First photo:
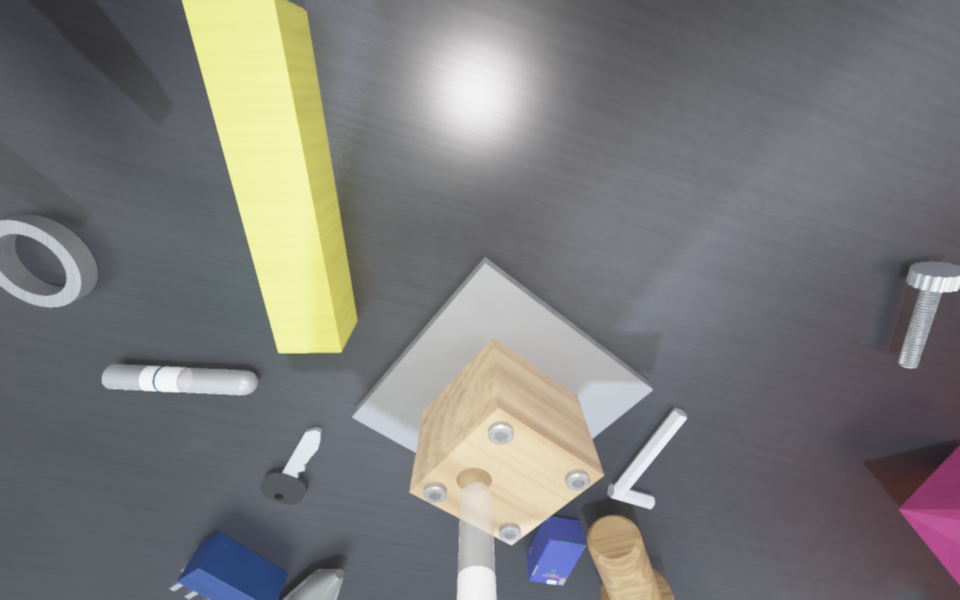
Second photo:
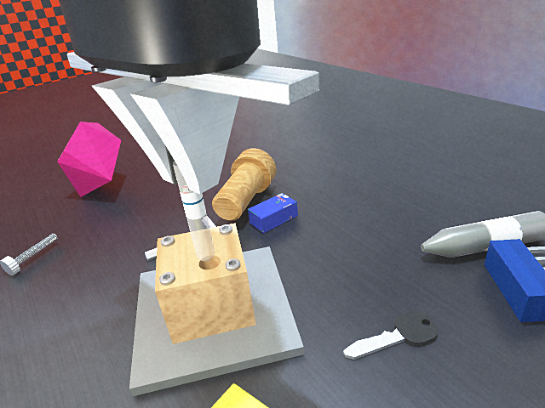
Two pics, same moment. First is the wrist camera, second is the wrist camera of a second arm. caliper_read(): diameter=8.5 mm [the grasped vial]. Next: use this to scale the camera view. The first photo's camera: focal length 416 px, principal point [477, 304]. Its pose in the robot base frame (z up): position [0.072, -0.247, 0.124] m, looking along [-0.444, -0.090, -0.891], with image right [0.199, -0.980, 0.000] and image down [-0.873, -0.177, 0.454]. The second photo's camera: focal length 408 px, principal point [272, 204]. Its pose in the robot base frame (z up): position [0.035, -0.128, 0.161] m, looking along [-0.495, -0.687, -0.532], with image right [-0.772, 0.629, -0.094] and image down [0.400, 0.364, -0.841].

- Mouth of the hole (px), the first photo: [474, 480]
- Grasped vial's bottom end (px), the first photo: [475, 485]
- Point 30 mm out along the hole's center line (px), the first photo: [473, 591]
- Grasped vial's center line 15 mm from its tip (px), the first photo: [476, 535]
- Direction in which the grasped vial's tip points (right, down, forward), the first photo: [-0.01, -0.45, 0.89]
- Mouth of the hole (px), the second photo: [209, 262]
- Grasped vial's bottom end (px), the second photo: [207, 259]
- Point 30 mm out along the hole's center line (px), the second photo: [197, 208]
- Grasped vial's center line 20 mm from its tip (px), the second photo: [198, 223]
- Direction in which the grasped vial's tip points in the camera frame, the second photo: [0.10, 0.84, 0.53]
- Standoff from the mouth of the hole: 0.23 cm
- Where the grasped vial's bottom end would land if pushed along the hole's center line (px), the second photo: [207, 262]
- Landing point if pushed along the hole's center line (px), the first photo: [475, 478]
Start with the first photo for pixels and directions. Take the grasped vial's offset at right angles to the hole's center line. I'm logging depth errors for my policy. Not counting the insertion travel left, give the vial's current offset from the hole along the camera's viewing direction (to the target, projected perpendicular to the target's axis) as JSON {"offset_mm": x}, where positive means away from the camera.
{"offset_mm": -0.7}
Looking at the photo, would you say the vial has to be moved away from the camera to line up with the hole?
Yes
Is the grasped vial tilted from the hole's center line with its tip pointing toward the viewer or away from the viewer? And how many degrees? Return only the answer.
0°
